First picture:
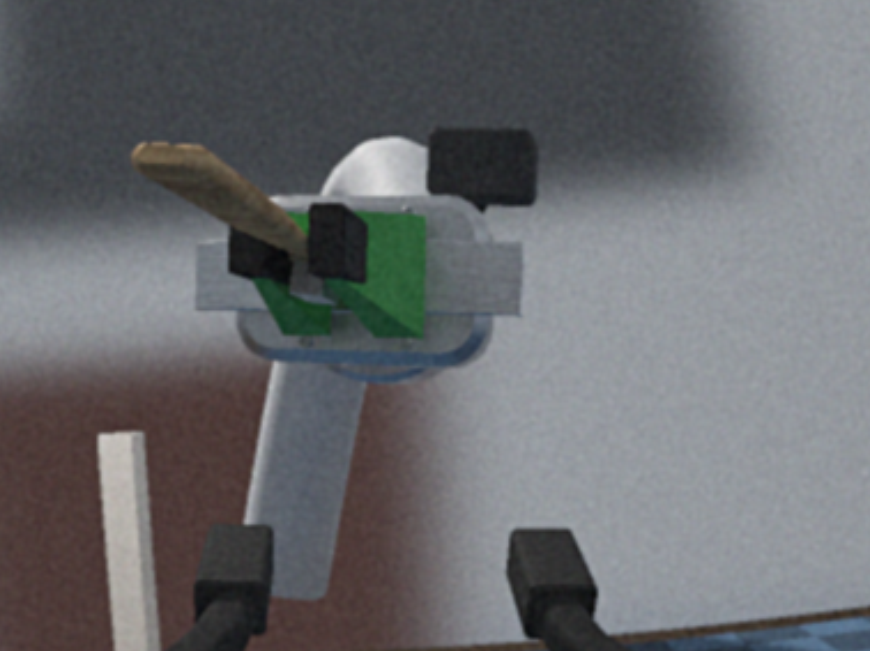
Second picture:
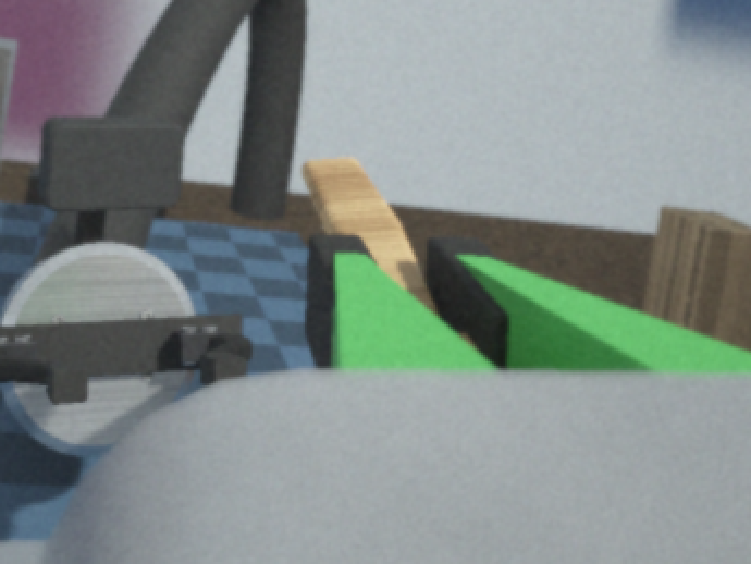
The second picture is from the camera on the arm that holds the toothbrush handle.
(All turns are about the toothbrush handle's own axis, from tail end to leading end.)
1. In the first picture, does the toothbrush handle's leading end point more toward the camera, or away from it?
toward
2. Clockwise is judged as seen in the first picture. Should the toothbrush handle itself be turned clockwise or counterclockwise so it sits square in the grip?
counterclockwise
